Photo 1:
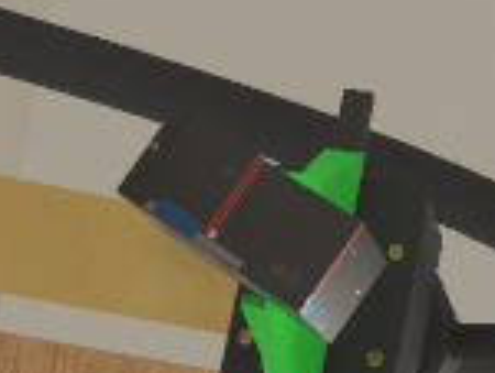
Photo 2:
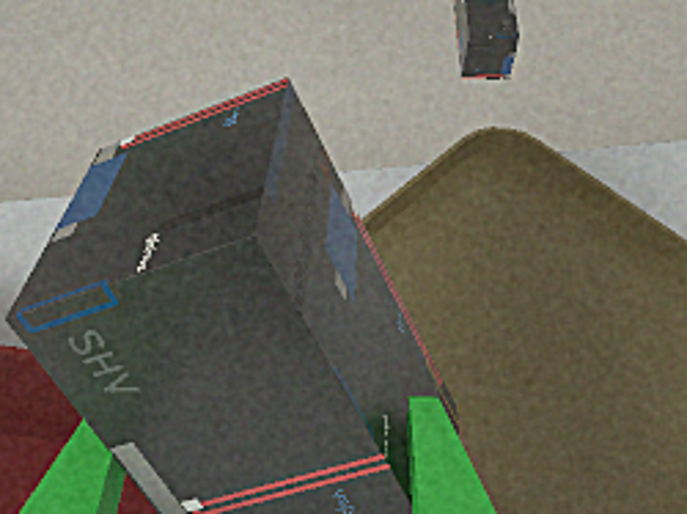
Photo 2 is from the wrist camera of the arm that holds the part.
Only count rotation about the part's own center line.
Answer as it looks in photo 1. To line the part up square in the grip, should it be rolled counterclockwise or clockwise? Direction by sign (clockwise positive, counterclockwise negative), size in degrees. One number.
-24
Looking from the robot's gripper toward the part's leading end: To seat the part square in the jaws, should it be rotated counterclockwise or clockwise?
clockwise
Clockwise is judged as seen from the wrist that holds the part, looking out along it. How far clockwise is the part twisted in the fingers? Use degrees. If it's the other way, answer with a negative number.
-24
